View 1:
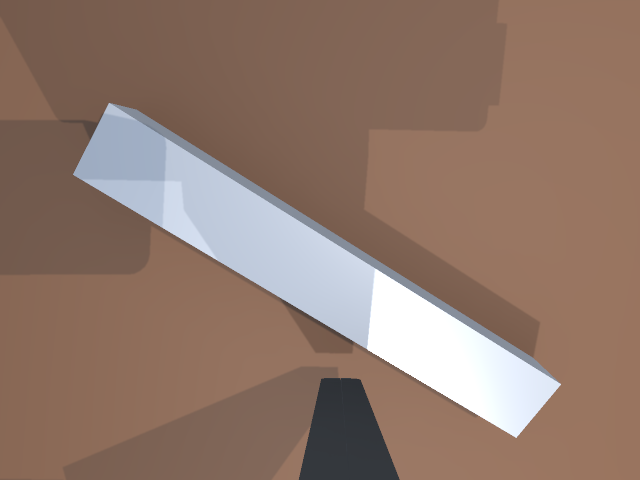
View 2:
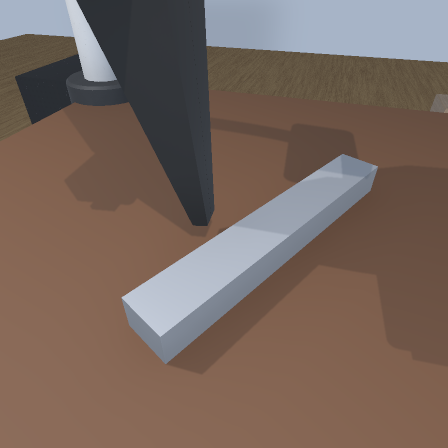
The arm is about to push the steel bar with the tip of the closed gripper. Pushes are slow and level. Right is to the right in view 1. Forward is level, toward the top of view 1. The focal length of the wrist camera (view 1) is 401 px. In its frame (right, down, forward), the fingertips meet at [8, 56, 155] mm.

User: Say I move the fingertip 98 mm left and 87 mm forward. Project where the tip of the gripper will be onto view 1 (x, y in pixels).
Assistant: [54, 153]

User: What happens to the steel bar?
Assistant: It slides along with almost no turn.
